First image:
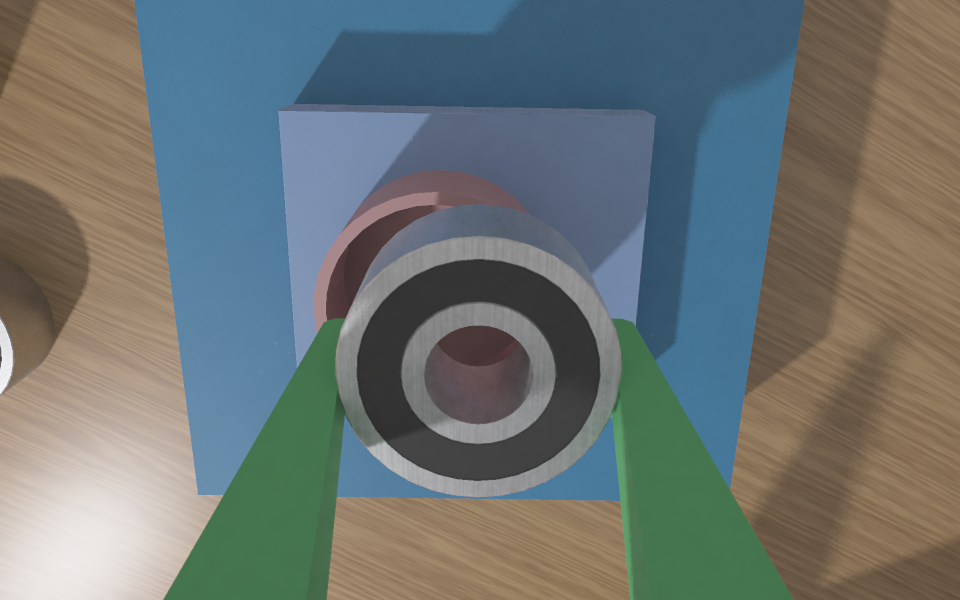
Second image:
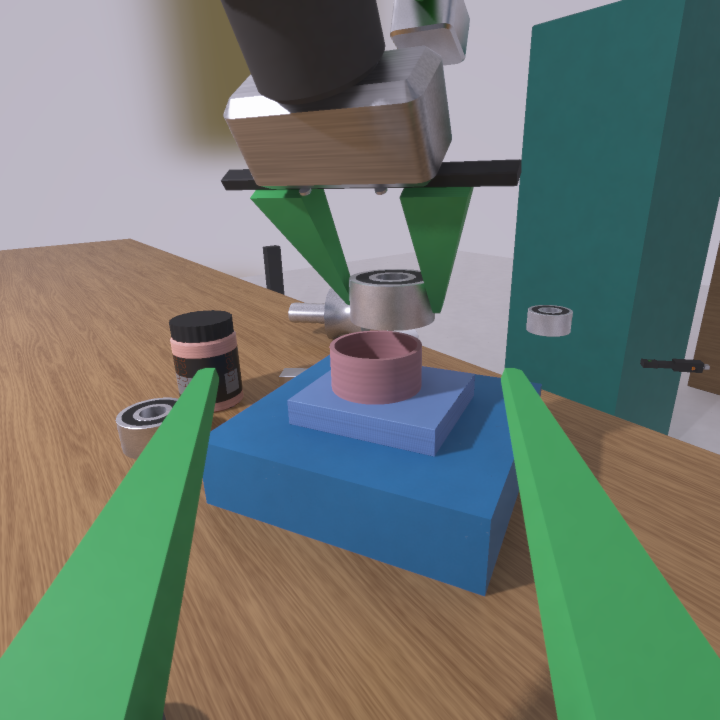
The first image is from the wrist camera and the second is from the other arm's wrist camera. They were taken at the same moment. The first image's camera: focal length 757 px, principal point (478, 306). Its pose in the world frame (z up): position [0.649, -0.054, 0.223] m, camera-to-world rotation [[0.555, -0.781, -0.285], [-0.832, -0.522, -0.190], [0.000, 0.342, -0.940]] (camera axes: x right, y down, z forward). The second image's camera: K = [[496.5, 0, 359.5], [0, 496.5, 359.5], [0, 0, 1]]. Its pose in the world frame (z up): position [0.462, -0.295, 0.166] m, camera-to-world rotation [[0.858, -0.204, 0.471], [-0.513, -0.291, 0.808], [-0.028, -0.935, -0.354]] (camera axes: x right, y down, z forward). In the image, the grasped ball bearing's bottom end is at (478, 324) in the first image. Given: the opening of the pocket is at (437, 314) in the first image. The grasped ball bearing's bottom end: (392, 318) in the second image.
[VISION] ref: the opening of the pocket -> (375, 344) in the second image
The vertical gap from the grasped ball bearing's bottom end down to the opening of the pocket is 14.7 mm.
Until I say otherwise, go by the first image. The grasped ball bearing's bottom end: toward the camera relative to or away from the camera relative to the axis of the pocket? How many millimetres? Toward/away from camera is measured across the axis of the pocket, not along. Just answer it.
Toward, 4.2 mm
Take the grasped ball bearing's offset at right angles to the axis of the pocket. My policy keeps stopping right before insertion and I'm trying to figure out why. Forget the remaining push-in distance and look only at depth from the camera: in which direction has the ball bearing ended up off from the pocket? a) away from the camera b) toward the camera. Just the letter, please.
b
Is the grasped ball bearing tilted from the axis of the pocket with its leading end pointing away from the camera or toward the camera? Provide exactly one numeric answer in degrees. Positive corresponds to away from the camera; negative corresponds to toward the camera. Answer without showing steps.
0
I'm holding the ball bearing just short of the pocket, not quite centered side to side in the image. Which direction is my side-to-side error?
Rightward.
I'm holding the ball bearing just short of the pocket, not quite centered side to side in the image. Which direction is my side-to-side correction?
Leftward.
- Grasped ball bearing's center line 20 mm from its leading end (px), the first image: (478, 369)
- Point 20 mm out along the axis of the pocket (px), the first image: (431, 353)
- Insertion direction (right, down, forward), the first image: [0.00, -0.34, 0.94]
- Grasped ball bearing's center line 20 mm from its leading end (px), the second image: (392, 281)
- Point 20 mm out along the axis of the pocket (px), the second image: (375, 308)
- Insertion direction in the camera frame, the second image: [0.03, 0.93, 0.35]
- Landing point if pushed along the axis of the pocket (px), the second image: (392, 344)
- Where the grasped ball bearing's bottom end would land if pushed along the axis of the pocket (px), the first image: (478, 297)
